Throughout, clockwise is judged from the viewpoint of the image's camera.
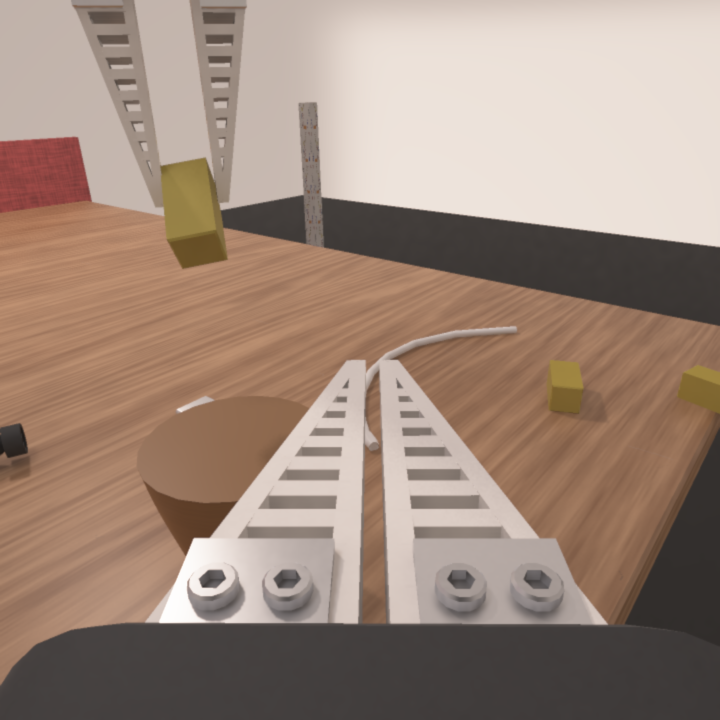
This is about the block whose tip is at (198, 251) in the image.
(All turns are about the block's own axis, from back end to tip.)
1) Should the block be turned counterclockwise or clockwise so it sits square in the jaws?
clockwise

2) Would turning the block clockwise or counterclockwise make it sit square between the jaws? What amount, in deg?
clockwise, 10°
